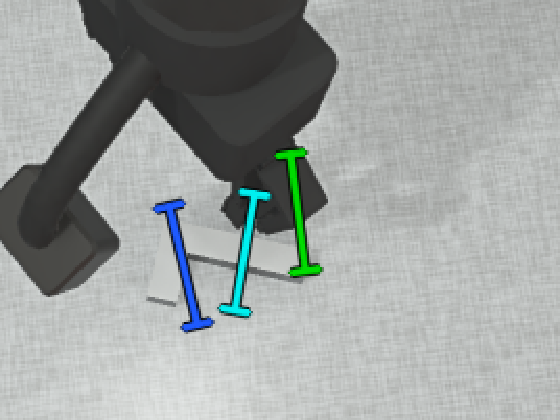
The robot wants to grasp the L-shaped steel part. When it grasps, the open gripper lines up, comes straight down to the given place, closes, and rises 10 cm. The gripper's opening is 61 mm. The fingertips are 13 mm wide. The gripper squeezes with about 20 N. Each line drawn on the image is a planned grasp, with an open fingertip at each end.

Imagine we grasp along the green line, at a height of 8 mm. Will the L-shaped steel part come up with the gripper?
No.
